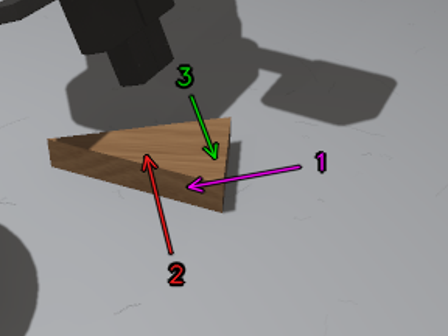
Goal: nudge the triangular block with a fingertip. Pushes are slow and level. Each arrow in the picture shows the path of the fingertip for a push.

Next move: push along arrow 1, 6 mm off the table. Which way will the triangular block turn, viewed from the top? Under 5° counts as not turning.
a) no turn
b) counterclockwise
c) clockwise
c
